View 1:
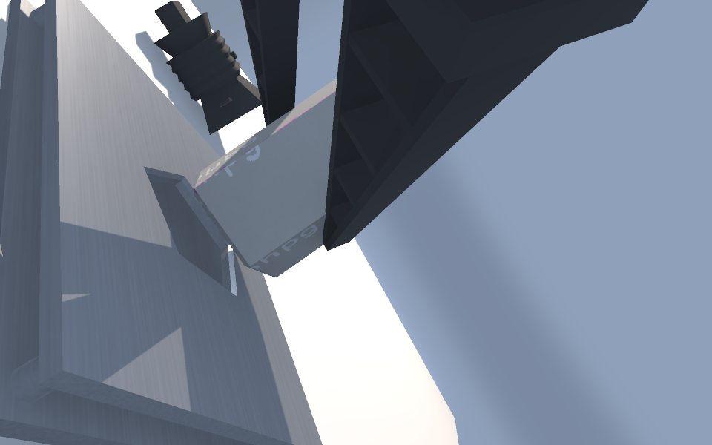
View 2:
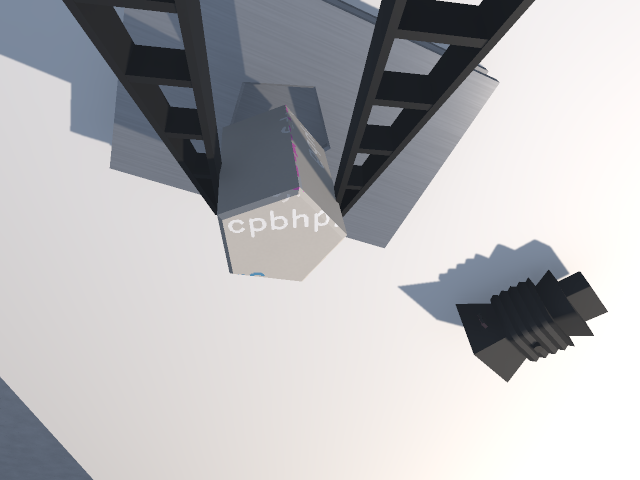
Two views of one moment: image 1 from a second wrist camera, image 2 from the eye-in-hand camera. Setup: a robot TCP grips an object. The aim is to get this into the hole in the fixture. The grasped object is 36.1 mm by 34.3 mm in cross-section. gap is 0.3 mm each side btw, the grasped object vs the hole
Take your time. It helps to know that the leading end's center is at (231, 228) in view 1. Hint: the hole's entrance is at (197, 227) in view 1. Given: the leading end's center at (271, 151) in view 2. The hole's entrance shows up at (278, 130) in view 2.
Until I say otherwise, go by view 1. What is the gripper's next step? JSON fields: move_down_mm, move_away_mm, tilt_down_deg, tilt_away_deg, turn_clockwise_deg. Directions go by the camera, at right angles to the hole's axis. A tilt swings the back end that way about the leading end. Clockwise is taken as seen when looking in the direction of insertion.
{"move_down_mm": -4.5, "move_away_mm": -3.7, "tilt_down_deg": 4, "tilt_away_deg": -4, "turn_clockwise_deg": 22}
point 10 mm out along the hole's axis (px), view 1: (231, 207)
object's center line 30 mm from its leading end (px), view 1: (324, 163)
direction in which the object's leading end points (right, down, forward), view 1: [-0.82, 0.57, -0.03]
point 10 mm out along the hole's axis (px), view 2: (277, 143)
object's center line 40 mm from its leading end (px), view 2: (278, 226)
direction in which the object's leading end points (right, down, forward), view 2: [-0.14, -0.69, 0.71]
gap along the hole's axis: 6.3 mm
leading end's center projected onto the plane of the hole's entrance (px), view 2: (271, 143)
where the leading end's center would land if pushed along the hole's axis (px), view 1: (211, 239)
